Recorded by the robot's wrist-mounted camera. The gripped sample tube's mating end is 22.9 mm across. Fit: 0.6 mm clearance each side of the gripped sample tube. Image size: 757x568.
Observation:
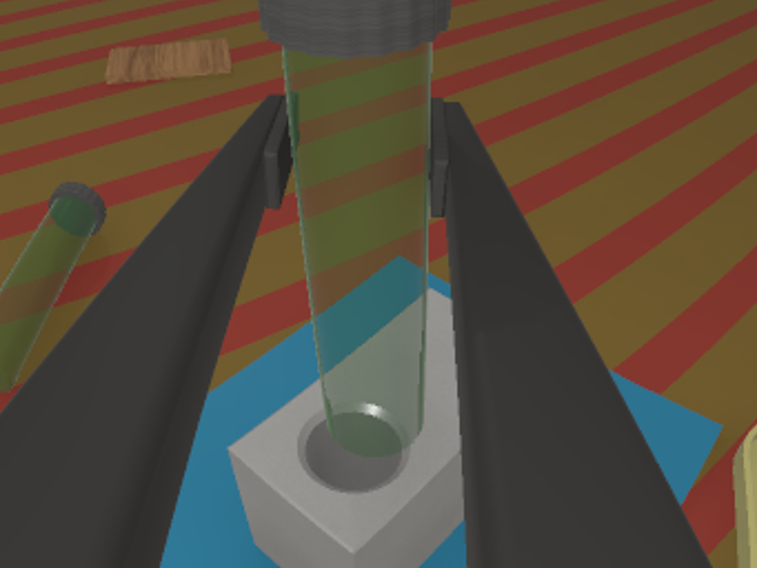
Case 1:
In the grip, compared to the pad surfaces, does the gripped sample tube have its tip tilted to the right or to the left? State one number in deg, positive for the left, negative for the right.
-3
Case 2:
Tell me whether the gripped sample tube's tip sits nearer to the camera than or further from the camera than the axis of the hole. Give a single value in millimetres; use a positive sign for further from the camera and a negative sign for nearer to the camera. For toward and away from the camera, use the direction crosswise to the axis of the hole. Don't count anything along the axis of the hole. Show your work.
Tip at (375, 419), hole at (353, 446)
Gap along the axis ≈ 11.0 mm
Pushed straight in, it lands at (374, 443)
Its miss has a component of 2.7 px further from the camera
Scale that way ≈ 3.27 px/mm
Offset = 2.7 / 3.27 = 0.8 mm
Answer: 0.8
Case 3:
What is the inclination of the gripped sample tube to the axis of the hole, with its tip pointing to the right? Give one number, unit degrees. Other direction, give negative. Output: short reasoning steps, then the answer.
Tip at (375, 419)
50 mm back along its center line: (367, 271)
If it were straight, that would be at (379, 272)
The difference has a component of 12.7 px to the left
At about 5.32 px/mm, that's 12.7 / 5.32 = 2.4 mm
Its back end leans asin(2.4 / 50) = 3° that way, so its tip points to the right
Answer: 3
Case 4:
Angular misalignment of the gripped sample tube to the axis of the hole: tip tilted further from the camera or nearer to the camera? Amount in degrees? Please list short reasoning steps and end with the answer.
If it were straight, the gripped sample tube would be seen about 34° from end-on
It's seen about 34° from end-on
Its back end leans 34 - 34 = 0°
Answer: 0 degrees
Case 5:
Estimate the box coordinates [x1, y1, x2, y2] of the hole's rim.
[305, 408, 402, 486]
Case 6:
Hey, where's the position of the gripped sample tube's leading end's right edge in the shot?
(418, 418)
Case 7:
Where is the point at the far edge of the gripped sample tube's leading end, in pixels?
(375, 386)
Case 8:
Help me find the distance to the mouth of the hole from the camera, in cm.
18.0 cm
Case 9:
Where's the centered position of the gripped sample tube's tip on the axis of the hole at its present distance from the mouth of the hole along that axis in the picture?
(353, 422)
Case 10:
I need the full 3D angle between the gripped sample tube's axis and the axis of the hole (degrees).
3 degrees
